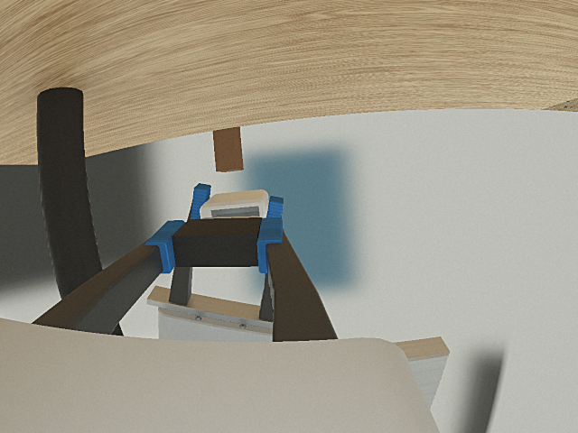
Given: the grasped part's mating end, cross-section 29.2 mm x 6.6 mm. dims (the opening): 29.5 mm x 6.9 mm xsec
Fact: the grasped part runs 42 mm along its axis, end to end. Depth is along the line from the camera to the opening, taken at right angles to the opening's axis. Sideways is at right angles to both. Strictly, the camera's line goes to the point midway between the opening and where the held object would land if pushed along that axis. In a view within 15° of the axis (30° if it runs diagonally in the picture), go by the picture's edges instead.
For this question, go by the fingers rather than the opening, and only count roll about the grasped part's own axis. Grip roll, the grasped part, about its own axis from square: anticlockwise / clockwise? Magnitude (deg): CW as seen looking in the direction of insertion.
0.0 degrees
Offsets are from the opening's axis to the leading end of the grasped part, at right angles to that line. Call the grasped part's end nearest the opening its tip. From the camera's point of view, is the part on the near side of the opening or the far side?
The near side.
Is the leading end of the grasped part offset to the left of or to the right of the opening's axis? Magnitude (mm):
right, 0.6 mm
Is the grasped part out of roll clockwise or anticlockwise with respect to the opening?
clockwise
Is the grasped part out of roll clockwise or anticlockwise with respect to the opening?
clockwise
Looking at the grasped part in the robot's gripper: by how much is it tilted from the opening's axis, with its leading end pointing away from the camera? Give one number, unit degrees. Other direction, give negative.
-0.8
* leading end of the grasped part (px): (231, 222)
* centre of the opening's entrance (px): (235, 213)
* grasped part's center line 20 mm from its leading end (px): (224, 234)
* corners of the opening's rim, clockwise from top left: (210, 210), (258, 205), (259, 217), (212, 221)
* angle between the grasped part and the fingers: 2.8 degrees
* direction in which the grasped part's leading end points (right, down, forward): [-0.01, -0.27, 0.96]
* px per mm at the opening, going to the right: 1.7
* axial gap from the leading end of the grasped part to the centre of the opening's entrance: 27.3 mm
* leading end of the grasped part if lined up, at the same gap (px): (227, 226)
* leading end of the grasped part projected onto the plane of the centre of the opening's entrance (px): (238, 210)
